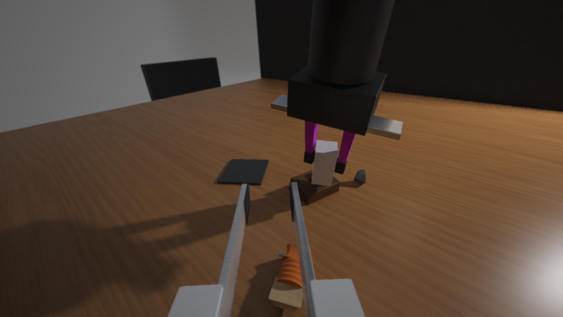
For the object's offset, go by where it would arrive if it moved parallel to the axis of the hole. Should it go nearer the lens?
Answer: No
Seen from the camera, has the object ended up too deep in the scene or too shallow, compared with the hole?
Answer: Too shallow
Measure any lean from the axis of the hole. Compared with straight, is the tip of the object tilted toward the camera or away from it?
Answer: The tip is tilted 4° away from the camera.
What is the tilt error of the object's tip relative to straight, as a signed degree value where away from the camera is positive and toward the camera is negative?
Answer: +4°
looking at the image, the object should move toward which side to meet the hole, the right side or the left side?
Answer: the left side
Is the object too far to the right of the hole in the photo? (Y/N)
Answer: Y
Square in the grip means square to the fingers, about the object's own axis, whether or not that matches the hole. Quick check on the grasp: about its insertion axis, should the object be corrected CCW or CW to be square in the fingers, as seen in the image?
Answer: CW
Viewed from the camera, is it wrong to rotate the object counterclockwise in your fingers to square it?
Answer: Yes
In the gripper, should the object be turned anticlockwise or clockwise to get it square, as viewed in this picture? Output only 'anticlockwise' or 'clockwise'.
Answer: clockwise
